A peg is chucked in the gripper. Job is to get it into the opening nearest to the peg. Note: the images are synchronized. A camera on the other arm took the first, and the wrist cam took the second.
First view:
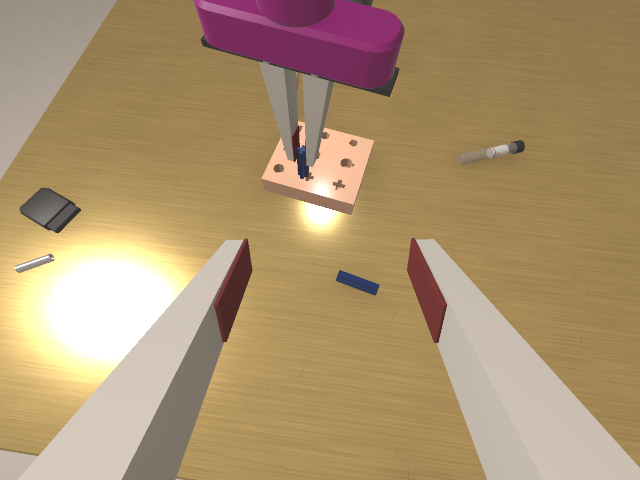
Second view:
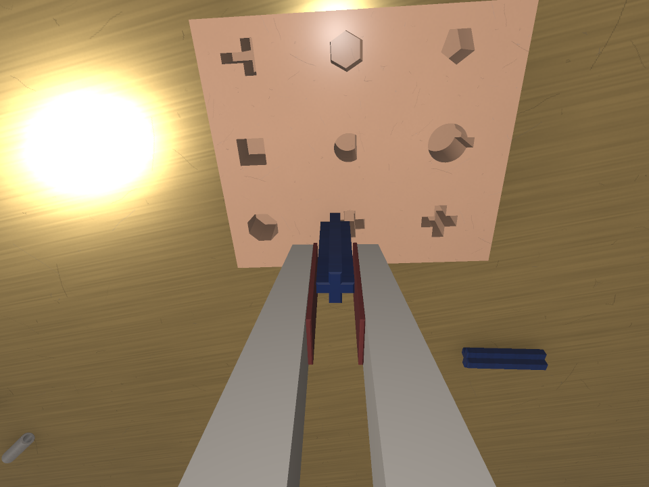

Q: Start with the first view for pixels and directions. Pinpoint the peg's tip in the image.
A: [303, 175]
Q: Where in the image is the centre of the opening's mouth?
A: [308, 176]
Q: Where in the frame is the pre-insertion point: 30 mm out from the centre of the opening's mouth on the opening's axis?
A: [308, 158]
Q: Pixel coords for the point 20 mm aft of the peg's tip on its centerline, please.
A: [302, 163]
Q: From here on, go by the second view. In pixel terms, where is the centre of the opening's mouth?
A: [350, 224]
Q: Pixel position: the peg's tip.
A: [335, 225]
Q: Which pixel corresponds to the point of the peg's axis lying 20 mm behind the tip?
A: [335, 251]
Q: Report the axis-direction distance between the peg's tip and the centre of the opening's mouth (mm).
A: 0.2 mm
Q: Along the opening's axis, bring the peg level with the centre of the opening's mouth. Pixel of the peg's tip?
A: [335, 225]
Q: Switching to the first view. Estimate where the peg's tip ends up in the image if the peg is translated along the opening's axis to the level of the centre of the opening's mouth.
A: [303, 175]
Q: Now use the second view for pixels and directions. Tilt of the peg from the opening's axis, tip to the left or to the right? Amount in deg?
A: 0 degrees
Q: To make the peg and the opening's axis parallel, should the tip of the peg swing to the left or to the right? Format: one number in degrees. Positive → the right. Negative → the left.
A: 0
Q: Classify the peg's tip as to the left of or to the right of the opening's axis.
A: left
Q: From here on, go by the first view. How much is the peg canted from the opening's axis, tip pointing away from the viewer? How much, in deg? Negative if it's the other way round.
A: 0
